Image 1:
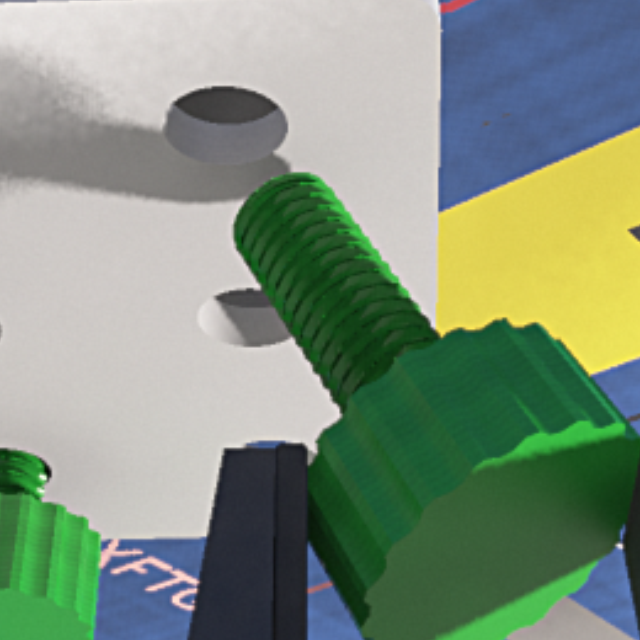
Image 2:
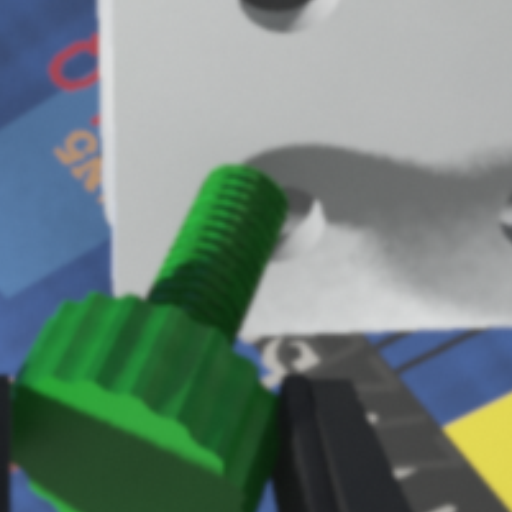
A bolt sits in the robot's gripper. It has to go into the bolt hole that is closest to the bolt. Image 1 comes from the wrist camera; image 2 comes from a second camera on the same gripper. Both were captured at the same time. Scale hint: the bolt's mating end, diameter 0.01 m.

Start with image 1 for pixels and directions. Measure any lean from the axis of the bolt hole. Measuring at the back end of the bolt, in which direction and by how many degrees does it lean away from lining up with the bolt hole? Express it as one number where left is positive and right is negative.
-26°
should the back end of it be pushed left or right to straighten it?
left
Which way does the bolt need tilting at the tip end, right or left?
Right
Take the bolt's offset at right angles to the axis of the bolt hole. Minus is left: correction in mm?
-5 mm
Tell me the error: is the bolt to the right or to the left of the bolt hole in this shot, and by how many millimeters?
To the right, 5 millimeters
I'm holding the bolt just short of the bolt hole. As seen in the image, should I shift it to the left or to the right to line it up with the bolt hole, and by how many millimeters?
To the left, 5 mm
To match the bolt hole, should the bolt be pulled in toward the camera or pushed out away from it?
Pulled in
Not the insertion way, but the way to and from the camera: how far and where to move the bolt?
7 mm closer to the camera
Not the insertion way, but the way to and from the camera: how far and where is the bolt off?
7 mm too far from the camera
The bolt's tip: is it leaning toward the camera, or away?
away
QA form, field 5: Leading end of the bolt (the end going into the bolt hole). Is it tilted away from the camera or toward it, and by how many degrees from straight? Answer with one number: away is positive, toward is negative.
11°
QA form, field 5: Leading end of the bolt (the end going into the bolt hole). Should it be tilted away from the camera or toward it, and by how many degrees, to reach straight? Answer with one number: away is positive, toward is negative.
-11°
